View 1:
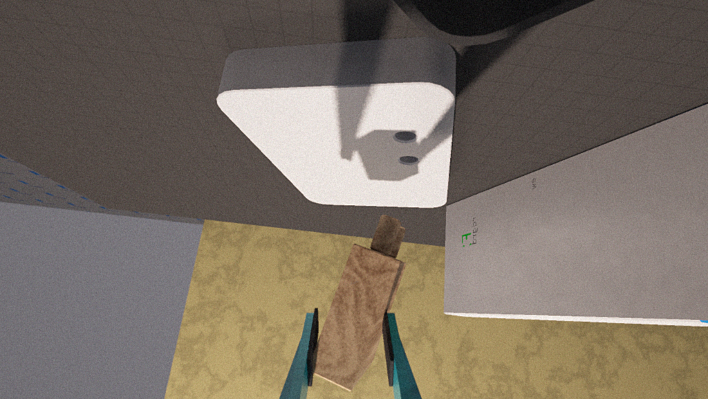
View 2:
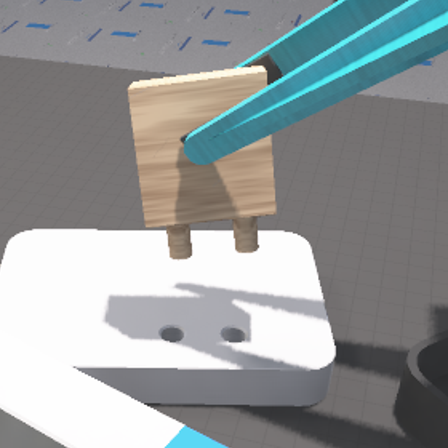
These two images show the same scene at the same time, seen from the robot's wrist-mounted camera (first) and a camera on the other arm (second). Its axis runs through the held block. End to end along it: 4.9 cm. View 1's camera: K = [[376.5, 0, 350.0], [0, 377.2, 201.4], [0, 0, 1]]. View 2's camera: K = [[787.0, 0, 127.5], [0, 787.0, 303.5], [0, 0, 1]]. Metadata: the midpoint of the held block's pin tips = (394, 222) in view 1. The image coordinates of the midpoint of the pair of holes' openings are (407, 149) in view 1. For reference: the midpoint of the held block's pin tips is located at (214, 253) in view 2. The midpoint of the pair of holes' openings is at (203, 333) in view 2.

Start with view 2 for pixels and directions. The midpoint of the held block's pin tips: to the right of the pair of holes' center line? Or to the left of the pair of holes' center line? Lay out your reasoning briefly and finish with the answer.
Leading end at (214, 253), pair of holes at (203, 333)
Gap along the axis ≈ 27.7 mm
Pushed straight in, it lands at (210, 328)
Its miss has a component of 6.4 px to the right
Scale that way ≈ 3.29 px/mm
Offset = 6.4 / 3.29 = 1.9 mm
Answer: right
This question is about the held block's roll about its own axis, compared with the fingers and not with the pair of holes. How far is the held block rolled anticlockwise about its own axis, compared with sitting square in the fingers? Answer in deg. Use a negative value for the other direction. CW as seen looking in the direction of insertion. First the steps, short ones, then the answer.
Across its leading end, its midline runs from (170, 258) to (258, 249)
Square in the fingers, that would run from (171, 255) to (258, 252)
So it's rolled about 13° anticlockwise
Answer: +13
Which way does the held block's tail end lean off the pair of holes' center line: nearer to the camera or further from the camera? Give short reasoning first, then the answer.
If it were straight, the held block would be seen about 56° from end-on
It's seen about 72° from end-on
Its tail end leans 72 - 56 = 16° further from the camera, so its leading end points nearer to the camera
Answer: further
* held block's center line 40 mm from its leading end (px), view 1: (353, 338)
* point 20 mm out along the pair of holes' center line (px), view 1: (404, 202)
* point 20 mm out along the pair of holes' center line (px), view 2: (205, 280)
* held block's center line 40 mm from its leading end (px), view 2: (199, 111)
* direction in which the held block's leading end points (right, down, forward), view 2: [0.13, 0.92, 0.36]
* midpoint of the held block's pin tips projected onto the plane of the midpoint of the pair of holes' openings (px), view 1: (399, 147)
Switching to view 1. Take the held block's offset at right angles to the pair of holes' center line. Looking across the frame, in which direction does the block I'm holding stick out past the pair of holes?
To the left.
